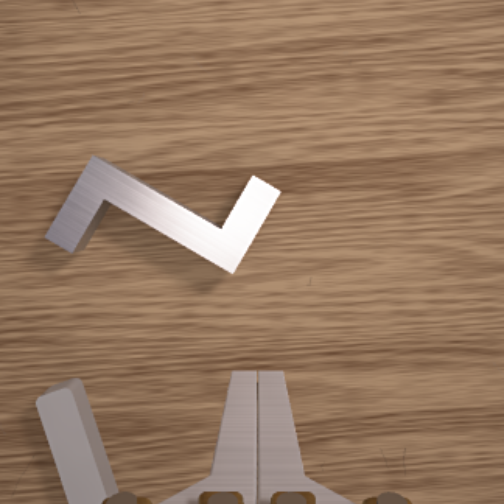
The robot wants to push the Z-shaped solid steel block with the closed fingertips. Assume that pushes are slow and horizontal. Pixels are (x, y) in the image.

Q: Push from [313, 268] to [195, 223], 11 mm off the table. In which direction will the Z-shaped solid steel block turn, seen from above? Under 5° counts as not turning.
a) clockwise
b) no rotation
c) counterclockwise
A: b
